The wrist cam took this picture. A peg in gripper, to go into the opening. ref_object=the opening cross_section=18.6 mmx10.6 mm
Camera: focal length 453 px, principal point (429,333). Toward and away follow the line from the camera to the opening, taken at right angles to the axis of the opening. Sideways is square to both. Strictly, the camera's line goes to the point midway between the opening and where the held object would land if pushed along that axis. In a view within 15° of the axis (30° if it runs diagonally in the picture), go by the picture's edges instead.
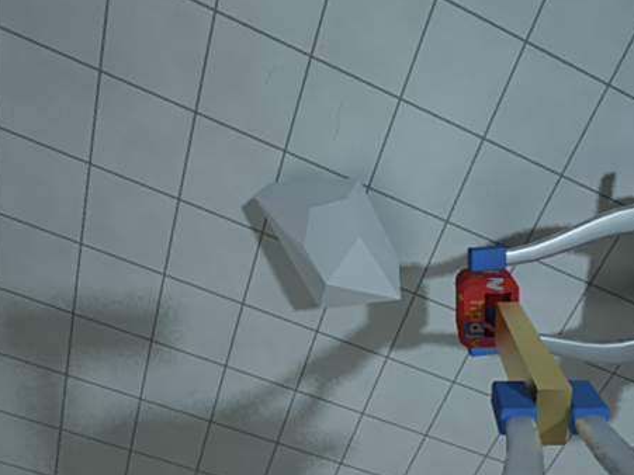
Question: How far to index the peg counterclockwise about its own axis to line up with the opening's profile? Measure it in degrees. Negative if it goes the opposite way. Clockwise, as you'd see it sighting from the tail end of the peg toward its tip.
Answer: 2

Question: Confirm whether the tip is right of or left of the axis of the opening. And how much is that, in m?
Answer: right, 0.0021 m

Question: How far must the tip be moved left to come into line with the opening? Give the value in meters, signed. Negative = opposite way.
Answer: 0.0021

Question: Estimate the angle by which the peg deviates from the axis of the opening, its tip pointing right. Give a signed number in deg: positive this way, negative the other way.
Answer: 0

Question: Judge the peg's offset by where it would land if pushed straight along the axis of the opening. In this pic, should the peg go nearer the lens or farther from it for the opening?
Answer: Nearer

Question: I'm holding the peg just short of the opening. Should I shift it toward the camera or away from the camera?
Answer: I should shift it toward the camera.

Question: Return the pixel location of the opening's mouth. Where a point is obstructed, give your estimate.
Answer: (497,315)

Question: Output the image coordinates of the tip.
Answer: (506,322)

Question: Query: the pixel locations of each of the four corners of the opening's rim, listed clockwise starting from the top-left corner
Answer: (484,293), (511,292), (509,336), (483,337)

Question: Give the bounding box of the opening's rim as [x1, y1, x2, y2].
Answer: [483, 292, 511, 337]

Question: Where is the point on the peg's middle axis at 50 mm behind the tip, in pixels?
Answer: (535,384)

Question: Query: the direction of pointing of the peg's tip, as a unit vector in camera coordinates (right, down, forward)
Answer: [-0.01, -0.37, 0.93]

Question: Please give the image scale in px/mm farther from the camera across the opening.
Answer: 2.3

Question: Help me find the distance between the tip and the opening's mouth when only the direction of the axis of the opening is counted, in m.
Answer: 0.0078 m

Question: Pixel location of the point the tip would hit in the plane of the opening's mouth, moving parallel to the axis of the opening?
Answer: (503,315)

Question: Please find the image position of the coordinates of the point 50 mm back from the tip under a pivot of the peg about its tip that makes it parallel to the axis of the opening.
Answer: (535,384)

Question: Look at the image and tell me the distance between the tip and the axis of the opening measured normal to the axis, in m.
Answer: 0.0024 m
